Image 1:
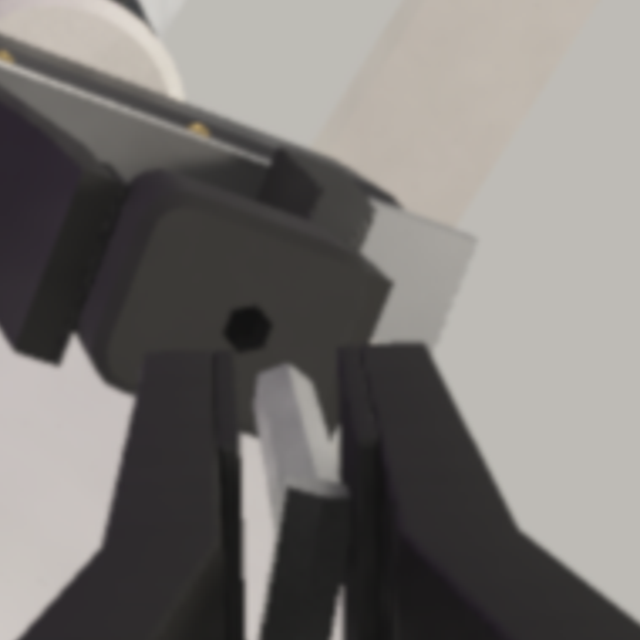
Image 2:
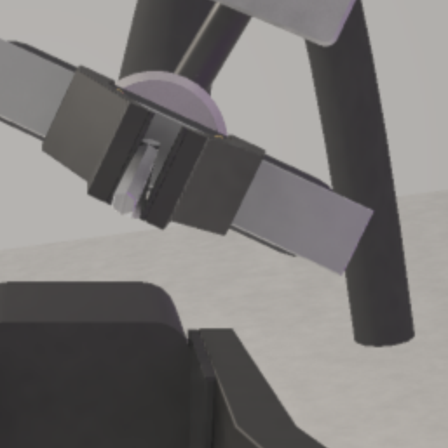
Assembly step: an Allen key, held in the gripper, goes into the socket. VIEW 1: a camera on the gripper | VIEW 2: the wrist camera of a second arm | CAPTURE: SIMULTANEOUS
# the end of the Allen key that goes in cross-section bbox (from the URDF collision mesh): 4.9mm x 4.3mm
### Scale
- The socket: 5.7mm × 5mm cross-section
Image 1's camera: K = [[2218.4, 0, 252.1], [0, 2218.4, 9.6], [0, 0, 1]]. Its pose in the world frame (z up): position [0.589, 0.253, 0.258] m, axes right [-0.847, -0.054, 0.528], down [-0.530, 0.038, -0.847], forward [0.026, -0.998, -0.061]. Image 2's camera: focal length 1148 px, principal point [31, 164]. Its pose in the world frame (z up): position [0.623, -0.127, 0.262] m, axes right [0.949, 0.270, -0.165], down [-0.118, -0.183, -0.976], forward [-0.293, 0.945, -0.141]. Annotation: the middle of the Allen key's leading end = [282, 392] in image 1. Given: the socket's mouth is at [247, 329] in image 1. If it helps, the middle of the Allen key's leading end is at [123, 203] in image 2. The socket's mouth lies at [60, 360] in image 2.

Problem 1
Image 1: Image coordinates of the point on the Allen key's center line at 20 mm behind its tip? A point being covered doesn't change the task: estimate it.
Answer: [294, 446]

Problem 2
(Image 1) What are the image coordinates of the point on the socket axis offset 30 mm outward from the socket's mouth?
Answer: [314, 404]

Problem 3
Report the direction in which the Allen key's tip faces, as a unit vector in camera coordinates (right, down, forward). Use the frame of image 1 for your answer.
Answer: [-0.03, -0.02, 1.00]

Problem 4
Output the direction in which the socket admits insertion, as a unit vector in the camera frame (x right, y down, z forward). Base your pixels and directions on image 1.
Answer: [-0.21, -0.10, 0.97]

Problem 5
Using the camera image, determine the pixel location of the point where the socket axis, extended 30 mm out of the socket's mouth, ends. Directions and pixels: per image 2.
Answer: [55, 285]

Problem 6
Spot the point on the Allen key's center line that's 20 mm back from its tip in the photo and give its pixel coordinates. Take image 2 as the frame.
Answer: [136, 177]

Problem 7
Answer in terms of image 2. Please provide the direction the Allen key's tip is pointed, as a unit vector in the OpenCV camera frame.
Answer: [-0.20, 0.23, -0.95]

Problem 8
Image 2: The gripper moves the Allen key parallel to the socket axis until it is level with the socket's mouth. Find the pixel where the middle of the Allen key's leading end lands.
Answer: [159, 322]

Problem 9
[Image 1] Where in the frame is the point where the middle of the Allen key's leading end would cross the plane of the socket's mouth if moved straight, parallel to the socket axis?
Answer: [154, 242]

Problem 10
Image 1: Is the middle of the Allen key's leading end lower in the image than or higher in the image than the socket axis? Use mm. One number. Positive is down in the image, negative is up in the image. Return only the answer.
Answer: -9.9

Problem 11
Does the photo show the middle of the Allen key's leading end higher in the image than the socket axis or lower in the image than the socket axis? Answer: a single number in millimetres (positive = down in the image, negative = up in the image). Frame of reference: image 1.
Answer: -9.9

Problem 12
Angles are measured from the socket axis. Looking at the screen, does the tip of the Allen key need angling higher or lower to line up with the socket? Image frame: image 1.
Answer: Higher

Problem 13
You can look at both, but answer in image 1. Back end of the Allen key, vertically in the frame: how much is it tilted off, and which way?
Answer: 4.7°, up

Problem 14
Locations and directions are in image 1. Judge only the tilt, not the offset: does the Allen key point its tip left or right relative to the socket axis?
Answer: right

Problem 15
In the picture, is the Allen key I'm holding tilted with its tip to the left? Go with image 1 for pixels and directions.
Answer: No

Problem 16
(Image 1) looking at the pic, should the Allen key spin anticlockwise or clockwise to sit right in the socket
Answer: clockwise

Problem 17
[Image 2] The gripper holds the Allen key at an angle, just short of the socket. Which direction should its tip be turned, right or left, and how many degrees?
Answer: Right, 11.4 degrees

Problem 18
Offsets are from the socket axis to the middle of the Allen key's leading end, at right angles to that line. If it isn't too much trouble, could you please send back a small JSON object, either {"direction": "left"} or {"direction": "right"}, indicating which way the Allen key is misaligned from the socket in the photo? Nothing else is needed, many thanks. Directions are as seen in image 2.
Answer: {"direction": "right"}
